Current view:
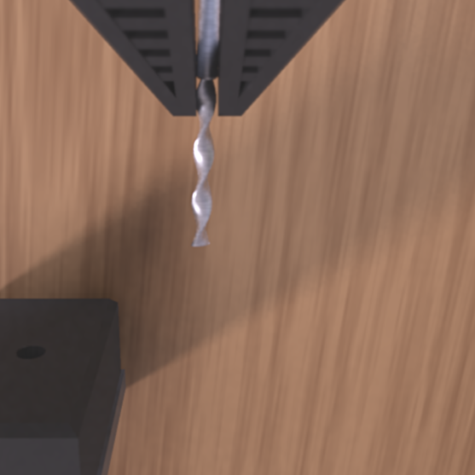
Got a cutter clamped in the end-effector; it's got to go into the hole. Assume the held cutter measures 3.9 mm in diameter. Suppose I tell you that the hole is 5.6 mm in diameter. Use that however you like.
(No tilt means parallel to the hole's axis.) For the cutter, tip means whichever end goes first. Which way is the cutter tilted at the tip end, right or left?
Left
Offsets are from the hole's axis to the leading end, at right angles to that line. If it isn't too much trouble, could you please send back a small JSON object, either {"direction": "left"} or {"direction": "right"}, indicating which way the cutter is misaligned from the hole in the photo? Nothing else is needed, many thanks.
{"direction": "right"}
